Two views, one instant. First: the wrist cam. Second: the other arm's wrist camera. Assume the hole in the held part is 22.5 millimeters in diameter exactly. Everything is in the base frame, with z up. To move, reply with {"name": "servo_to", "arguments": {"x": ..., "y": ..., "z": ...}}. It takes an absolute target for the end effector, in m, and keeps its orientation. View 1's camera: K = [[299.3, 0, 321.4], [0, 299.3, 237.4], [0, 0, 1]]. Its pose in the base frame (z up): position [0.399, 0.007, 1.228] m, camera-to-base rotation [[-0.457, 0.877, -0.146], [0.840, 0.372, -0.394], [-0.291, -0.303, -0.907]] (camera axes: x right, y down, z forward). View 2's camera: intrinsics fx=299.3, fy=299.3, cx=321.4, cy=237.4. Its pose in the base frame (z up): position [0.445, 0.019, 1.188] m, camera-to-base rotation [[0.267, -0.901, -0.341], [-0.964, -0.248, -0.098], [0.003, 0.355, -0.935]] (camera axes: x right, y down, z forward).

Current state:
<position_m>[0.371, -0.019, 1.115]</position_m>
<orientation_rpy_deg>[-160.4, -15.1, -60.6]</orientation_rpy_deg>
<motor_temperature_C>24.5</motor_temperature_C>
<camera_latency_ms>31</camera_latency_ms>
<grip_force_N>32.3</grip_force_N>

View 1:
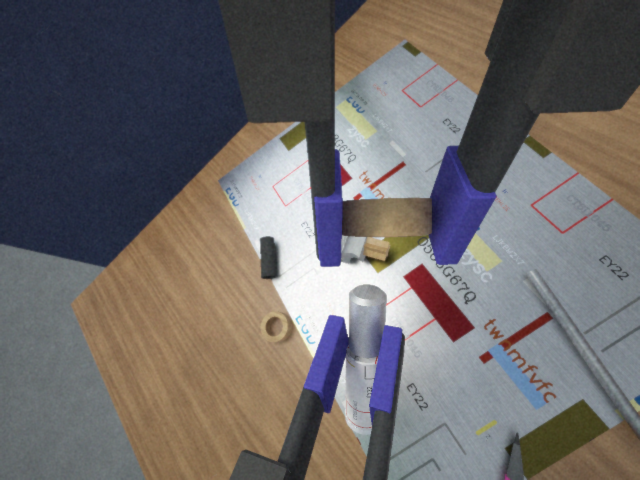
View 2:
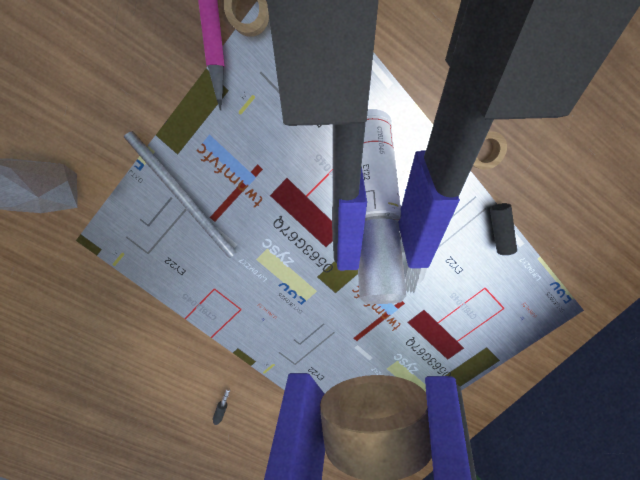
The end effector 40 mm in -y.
{"name": "servo_to", "arguments": {"x": 0.371, "y": -0.059, "z": 1.115}}
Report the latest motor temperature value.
24.5 C
